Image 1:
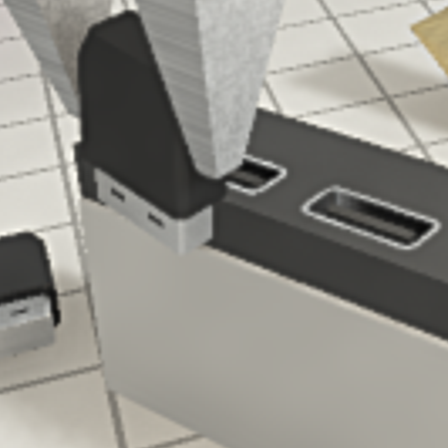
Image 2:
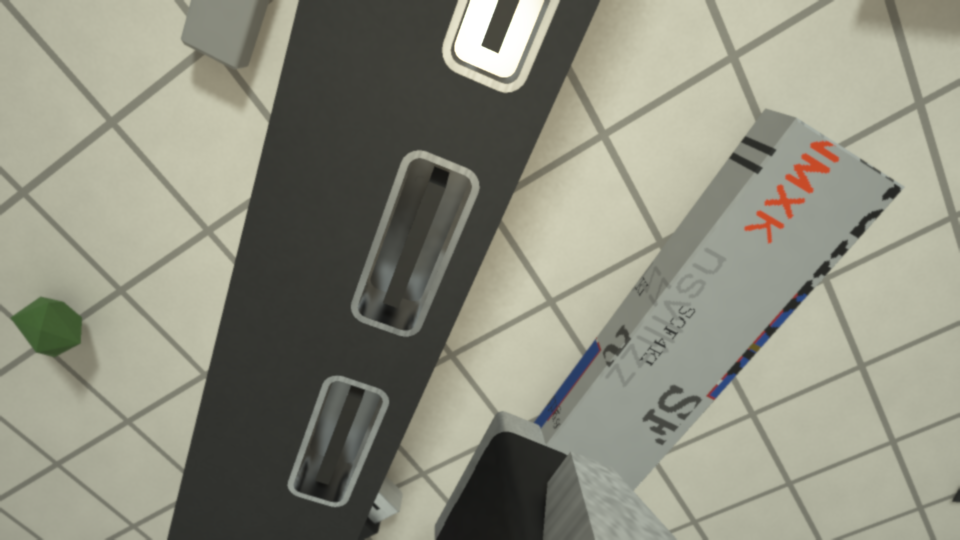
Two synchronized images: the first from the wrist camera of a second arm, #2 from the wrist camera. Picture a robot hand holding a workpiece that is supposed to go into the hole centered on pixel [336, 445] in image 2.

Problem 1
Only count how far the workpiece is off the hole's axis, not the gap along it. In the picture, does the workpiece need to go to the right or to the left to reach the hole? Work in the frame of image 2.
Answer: It needs to go to the left.
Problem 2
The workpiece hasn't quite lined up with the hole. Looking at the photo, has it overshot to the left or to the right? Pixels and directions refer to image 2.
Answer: It has overshot to the right.
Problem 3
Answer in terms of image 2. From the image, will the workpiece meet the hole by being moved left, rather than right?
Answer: Yes
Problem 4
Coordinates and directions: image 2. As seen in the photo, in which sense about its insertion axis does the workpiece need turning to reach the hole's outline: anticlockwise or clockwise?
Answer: anticlockwise
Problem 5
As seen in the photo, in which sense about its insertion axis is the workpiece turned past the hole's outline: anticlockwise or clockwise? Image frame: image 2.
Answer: clockwise
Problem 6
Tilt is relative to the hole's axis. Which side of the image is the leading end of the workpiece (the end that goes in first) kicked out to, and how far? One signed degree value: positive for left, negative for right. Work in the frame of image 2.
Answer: 2.9°
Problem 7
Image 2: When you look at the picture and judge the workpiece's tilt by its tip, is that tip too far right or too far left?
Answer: The tip is too far left.
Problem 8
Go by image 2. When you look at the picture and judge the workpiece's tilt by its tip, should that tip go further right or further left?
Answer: The tip should go further right.
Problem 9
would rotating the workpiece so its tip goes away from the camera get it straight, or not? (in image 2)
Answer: no
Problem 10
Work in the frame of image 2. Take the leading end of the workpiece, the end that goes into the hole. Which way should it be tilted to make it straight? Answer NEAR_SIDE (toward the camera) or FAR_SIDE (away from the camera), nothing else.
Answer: NEAR_SIDE
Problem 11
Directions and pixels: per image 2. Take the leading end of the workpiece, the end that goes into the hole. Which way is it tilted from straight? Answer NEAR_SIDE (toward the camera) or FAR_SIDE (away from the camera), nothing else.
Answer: FAR_SIDE
